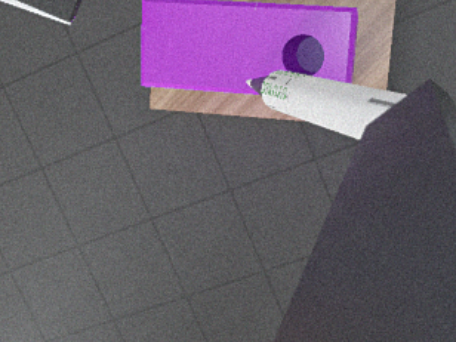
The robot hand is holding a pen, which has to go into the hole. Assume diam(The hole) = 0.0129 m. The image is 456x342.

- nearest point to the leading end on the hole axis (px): [301, 56]
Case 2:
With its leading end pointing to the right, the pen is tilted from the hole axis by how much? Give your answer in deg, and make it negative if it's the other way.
-34.1
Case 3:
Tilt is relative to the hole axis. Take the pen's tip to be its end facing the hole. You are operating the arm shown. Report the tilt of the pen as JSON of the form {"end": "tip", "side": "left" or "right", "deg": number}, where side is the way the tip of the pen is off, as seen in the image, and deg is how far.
{"end": "tip", "side": "left", "deg": 34.1}
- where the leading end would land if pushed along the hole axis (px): [250, 81]
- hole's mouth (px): [302, 56]
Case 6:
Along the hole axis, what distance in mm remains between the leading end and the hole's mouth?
Can't tell exactly from nearly end-on: probably 0 to 5 mm. A look from the side would help.
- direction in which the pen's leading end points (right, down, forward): [-0.43, -0.24, 0.87]
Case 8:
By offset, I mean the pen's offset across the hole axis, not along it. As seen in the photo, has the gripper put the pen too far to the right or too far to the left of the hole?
It has put it too far to the left.
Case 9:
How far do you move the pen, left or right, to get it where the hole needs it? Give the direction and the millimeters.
16 mm right
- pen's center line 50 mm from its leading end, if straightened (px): [199, 96]
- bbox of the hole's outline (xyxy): [281, 34, 324, 77]
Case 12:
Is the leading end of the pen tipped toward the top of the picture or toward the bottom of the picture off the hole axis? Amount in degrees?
up, 2.6 degrees
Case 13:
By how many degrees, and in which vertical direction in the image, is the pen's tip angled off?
2.6° up
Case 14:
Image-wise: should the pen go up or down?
Up
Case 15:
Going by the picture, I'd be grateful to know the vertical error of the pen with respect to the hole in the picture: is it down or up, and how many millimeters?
Down, 8 mm
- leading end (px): [247, 81]
